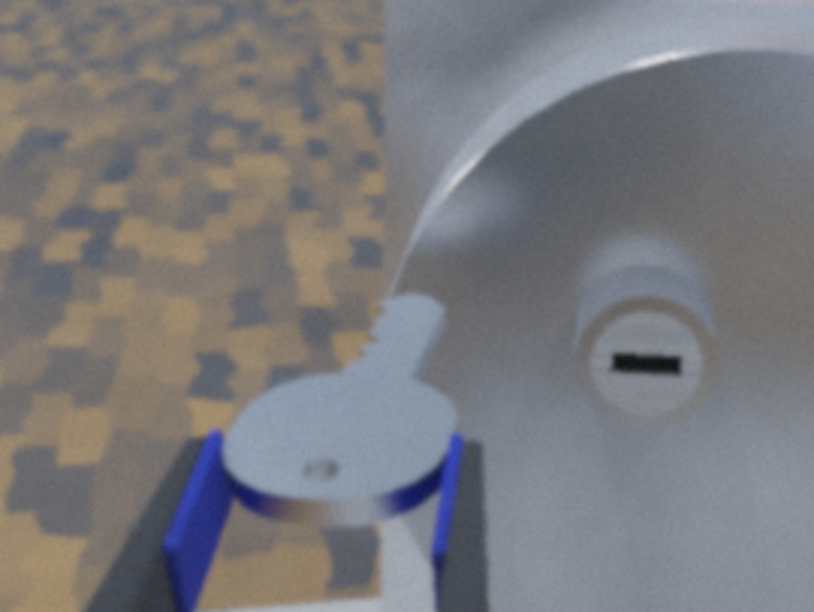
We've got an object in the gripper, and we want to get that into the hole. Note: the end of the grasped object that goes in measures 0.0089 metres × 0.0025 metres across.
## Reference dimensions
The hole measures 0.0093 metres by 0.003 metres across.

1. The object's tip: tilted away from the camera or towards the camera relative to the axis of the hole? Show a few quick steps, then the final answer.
Tip at (417, 302)
30 mm back along its center line: (352, 427)
If it were straight, that would be at (384, 394)
The difference has a component of 38.2 px away from the camera
At about 8.05 px/mm, that's 38.2 / 8.05 = 4.7 mm
Its tail end leans asin(4.7 / 30) = 9° that way, so its tip points towards the camera
=> Towards

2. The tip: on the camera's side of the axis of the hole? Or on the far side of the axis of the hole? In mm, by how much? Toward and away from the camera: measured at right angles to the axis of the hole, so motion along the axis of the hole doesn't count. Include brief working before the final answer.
Tip at (417, 302), hole at (646, 364)
Gap along the axis ≈ 0.5 mm
Pushed straight in, it lands at (417, 301)
Its miss has a component of 32.8 px towards the camera
Scale that way ≈ 7.01 px/mm
Offset = 32.8 / 7.01 = 4.7 mm
=> 4.7 mm to the camera's side

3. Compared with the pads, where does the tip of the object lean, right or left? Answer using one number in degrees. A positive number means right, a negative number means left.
7

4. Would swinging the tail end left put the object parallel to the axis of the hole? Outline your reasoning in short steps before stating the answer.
Tip at (417, 302)
30 mm back along its center line: (352, 427)
If it were straight, that would be at (384, 394)
The difference has a component of 30.1 px left
At about 8.88 px/mm, that's 30.1 / 8.88 = 3.4 mm
Its tail end leans asin(3.4 / 30) = 7° that way, so its tip points right
=> No
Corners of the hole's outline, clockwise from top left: (612, 351), (682, 355), (680, 376), (610, 372)
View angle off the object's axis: 32°
